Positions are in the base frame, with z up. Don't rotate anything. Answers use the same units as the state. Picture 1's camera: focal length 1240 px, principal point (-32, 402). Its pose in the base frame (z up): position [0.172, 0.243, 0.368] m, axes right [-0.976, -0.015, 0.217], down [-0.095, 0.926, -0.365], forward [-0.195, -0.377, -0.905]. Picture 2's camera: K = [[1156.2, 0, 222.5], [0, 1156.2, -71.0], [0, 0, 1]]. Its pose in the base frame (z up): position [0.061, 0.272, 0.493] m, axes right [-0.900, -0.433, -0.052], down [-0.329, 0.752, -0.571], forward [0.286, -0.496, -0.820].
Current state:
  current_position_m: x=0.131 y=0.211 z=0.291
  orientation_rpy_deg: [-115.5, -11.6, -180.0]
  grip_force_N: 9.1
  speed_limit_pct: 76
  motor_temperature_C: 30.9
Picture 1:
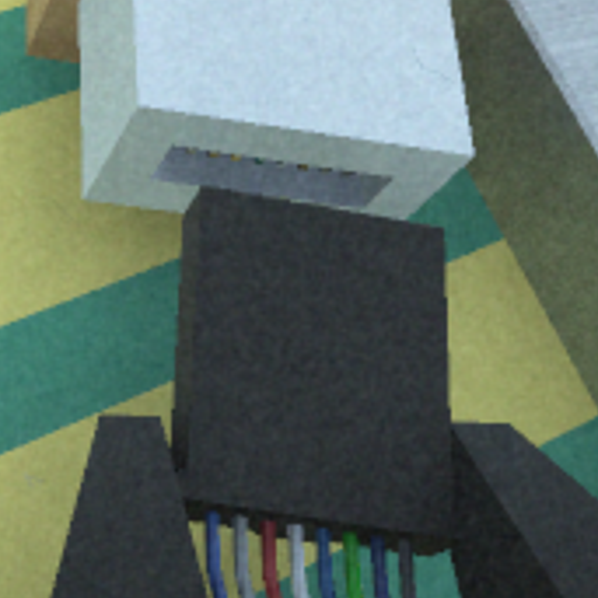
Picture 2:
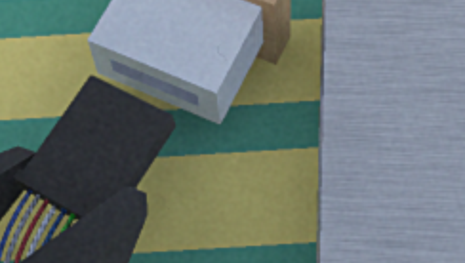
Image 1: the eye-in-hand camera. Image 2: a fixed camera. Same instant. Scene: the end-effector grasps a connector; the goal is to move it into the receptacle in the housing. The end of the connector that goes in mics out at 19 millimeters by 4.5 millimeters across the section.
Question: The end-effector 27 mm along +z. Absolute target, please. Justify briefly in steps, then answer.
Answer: Now at x=0.131 y=0.211 z=0.291
Move by x=0.000 y=0.000 z=0.027
x: 0.131 + 0.000 = 0.131
y: 0.211 + 0.000 = 0.211
z: 0.291 + 0.027 = 0.318
Answer: x=0.131 y=0.211 z=0.318
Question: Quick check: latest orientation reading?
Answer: [-115.5, -11.6, -180.0]
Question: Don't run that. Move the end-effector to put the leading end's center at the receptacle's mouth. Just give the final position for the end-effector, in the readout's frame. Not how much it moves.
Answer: x=0.131 y=0.204 z=0.285
